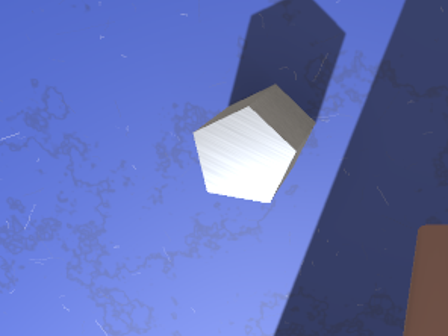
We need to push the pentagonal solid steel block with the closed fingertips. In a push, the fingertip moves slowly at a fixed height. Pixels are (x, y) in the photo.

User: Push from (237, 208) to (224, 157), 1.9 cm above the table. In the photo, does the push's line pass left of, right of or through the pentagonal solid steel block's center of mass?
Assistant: Left of it

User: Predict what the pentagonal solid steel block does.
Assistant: It slides, and turns clockwise by about 25° (seen from above).
